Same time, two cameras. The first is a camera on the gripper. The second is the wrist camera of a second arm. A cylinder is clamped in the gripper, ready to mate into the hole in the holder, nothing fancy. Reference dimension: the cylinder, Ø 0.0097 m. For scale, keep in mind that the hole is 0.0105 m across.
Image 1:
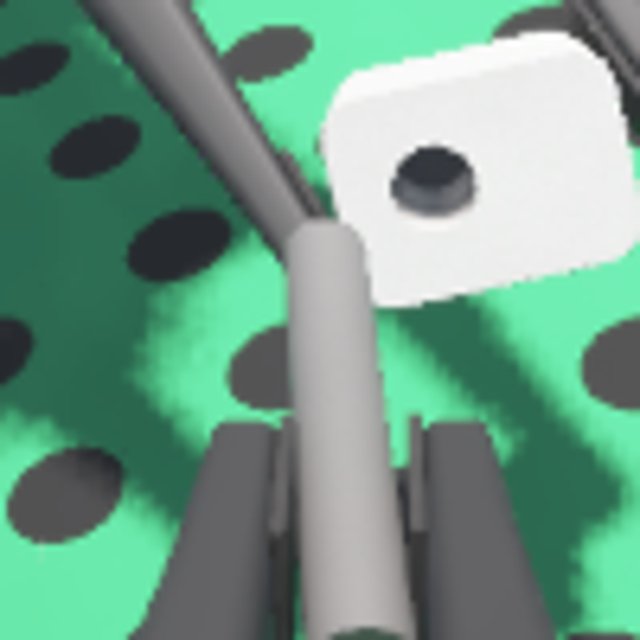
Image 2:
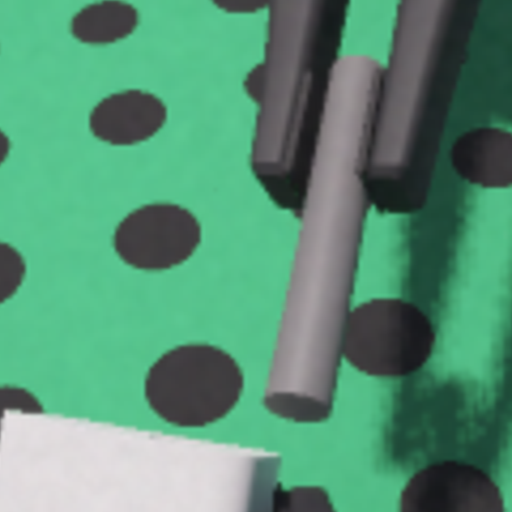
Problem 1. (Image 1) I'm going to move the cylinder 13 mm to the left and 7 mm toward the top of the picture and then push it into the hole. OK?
No. That move goes the wrong way. Swing the cylinder's tail end 6° to the left and 22° toward the top of the picture, pivoting on its tip. Shift the cylinder 13 mm to the right and 7 mm toward the top of the picture. Then push it straight in.
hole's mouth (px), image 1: (434, 188)
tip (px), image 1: (325, 253)
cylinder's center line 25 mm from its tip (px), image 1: (337, 390)
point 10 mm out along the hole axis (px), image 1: (435, 203)
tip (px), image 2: (296, 408)
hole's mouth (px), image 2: (186, 441)
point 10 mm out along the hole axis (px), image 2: (197, 370)
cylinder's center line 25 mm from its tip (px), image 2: (326, 257)
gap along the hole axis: 7 mm
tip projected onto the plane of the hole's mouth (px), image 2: (289, 457)
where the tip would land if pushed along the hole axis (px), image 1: (328, 241)
